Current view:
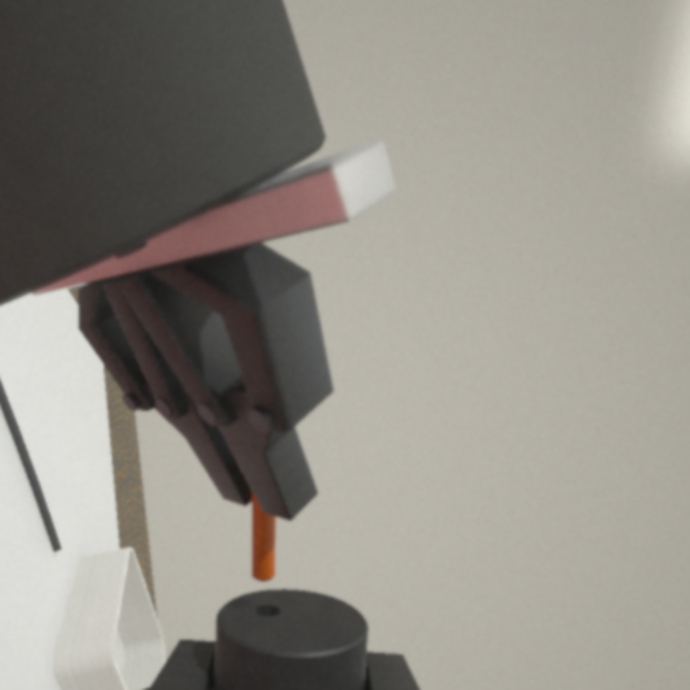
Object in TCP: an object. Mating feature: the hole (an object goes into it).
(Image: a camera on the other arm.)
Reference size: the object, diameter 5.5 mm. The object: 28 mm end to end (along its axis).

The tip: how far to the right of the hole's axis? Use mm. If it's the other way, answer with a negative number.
-1.3
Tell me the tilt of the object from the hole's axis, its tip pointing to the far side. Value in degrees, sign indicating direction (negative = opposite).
3
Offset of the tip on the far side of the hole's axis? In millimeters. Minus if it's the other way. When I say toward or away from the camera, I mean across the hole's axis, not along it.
-0.1
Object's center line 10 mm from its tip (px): (263, 536)
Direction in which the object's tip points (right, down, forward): [-0.02, 0.99, 0.16]
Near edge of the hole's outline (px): (267, 616)
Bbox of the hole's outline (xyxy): [253, 604, 281, 616]
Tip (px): (263, 577)
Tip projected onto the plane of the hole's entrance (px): (261, 610)
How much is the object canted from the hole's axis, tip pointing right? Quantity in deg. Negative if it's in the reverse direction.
2
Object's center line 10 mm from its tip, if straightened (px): (265, 535)
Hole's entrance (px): (267, 610)
